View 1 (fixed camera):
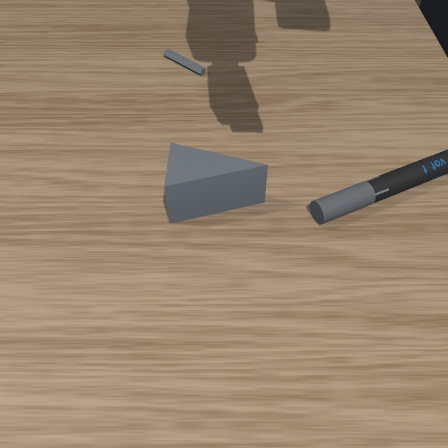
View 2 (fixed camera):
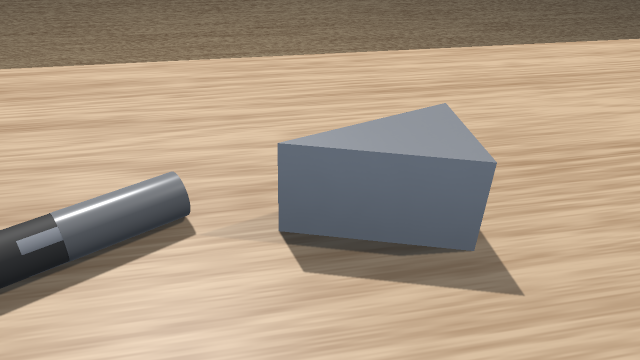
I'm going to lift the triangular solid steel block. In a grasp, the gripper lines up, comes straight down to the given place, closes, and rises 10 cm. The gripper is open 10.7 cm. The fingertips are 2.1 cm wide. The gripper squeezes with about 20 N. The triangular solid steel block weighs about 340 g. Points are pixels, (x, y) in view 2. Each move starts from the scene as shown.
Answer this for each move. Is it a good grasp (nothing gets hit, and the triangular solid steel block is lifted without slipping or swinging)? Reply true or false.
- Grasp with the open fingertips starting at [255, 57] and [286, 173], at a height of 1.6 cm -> false
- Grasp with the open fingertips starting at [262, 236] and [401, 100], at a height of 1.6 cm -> true
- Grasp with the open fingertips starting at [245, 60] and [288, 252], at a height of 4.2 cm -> false
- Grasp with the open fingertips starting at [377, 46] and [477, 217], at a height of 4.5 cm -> false
